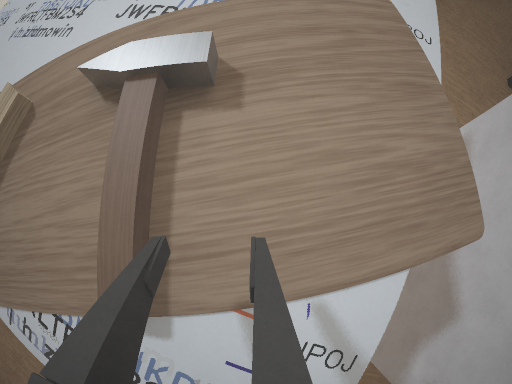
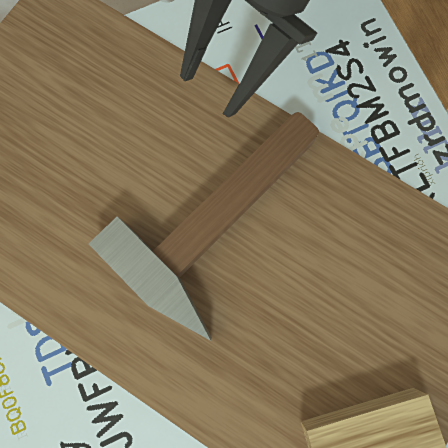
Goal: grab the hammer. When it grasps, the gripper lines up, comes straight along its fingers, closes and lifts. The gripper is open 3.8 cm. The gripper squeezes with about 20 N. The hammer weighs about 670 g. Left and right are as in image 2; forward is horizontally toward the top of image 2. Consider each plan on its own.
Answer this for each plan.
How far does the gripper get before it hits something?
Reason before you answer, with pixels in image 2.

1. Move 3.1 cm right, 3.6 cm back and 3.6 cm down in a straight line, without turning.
Path of the gripper's tip: (207, 96) to (246, 157)
Height above the table: 4.6 cm to 1.0 cm
After 3.6 cm, a finger hits the hammer at (256, 150).
Answer: About 3.6 cm

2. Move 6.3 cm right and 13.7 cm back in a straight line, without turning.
Path of the gripper's tip: (207, 96) to (296, 277)
Height above the table: 4.6 cm to 4.6 cm
Nothing is in the way.
Answer: All the way
